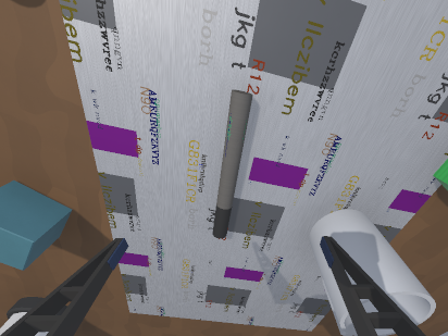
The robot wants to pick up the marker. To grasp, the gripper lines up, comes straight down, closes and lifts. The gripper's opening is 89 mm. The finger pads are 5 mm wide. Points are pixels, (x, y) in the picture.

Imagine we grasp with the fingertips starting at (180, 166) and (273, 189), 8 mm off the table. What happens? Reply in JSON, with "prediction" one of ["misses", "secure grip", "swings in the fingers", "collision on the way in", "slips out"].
{"prediction": "secure grip"}
